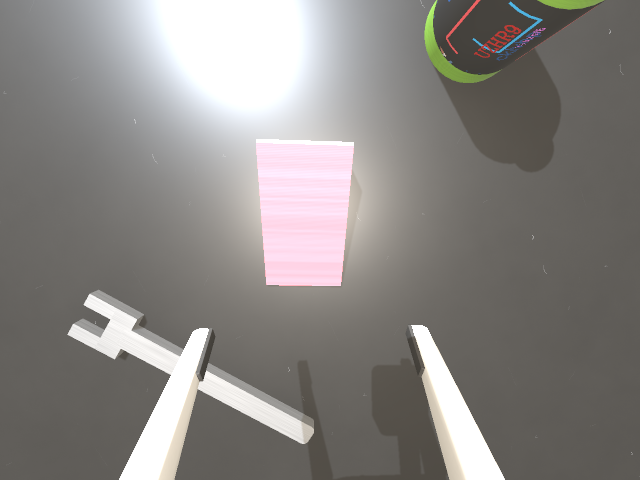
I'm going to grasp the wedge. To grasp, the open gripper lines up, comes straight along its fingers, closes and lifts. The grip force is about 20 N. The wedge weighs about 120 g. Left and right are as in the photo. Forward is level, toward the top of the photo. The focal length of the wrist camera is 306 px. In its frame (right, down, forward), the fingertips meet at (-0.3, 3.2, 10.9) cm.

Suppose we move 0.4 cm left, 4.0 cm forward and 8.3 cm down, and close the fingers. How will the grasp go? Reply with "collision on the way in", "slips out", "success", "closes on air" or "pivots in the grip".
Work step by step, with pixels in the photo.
Open fingertips: (248, 208) and (360, 208)
Their height above the table: 3.8 cm
Way in: clear.
Between the pads: nothing. They close 0.7 cm short of it.
Answer: closes on air

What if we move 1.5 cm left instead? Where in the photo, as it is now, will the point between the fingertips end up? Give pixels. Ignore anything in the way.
(268, 330)

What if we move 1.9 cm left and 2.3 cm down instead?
(267, 307)

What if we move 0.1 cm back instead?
(310, 332)

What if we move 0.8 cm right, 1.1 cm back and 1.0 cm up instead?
(337, 376)
